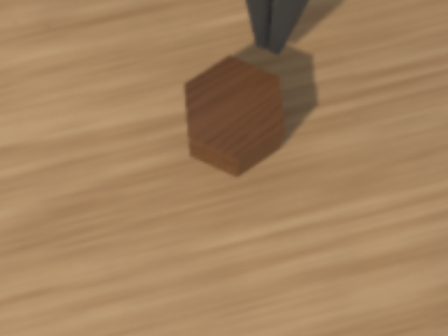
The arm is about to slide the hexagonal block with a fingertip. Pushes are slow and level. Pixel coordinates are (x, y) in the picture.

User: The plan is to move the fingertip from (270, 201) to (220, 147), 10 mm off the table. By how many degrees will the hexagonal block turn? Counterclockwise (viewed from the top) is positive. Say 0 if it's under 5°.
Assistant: -31
